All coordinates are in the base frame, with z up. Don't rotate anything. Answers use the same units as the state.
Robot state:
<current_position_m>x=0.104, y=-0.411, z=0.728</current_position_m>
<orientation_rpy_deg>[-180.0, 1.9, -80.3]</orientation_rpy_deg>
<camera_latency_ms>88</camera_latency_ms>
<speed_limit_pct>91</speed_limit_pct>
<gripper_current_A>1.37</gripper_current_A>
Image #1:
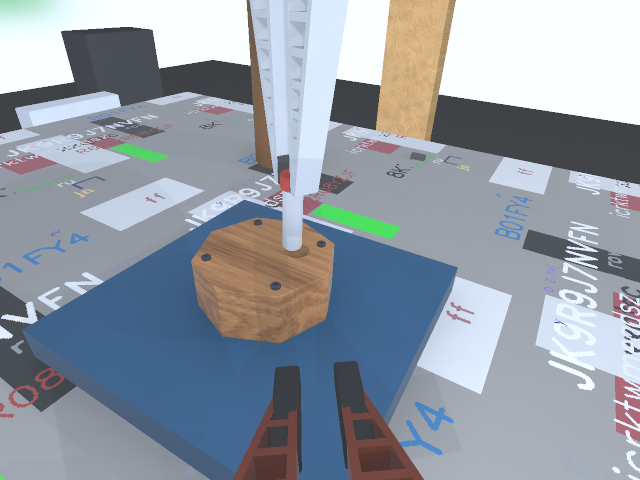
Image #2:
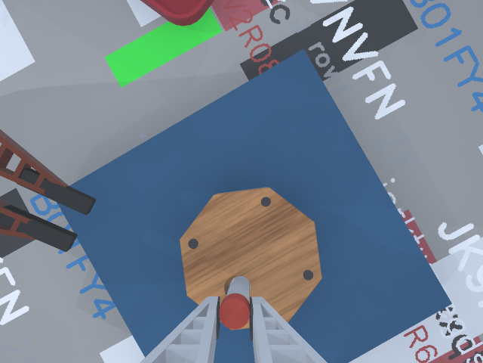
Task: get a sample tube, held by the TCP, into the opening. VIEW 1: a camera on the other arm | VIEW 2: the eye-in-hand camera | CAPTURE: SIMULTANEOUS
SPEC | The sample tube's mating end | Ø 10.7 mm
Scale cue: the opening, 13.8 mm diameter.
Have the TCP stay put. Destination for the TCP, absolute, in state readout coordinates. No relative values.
x=0.104, y=-0.411, z=0.728
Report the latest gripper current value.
1.37 A
